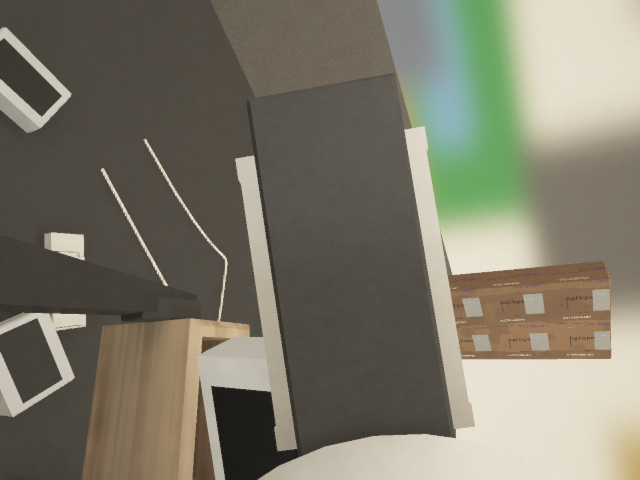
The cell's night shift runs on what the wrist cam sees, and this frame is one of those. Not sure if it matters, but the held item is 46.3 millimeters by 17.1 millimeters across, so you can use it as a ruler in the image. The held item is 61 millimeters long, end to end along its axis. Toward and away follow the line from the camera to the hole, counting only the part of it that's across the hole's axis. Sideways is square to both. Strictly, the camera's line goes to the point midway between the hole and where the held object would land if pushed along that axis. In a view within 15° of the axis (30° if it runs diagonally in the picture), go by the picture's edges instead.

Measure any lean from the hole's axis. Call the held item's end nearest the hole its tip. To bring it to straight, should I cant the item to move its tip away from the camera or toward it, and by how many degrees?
Tip away from the camera, 4°
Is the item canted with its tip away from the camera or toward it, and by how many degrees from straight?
Tip toward the camera, 4°
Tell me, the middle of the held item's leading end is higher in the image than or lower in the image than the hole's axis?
Lower
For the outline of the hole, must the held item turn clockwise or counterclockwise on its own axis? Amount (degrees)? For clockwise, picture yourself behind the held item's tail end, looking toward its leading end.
21° clockwise
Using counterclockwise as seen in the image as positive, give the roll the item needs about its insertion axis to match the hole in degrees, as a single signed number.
-21
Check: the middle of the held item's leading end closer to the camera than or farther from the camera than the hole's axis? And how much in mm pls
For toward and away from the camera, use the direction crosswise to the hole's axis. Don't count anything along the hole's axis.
10.9 mm closer
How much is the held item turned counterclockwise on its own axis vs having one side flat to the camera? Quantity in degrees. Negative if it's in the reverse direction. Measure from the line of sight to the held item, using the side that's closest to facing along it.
32
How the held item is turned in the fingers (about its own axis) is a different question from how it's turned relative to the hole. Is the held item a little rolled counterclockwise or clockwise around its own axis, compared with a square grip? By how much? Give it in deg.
5° counterclockwise
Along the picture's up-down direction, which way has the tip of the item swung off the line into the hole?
Upward
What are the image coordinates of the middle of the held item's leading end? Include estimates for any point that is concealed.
(224, 419)
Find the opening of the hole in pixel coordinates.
(219, 412)
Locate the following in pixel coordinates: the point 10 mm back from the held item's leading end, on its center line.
(250, 422)
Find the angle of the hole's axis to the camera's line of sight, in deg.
46
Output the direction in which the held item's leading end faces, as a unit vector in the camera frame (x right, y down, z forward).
[-0.89, 0.09, 0.46]
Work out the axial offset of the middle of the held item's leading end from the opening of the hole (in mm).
12.8
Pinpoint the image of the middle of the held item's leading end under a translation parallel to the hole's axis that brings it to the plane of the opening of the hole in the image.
(195, 416)
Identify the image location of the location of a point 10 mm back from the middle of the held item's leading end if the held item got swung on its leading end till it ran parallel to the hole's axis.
(249, 421)
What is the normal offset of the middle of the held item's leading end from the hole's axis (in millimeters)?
11.0
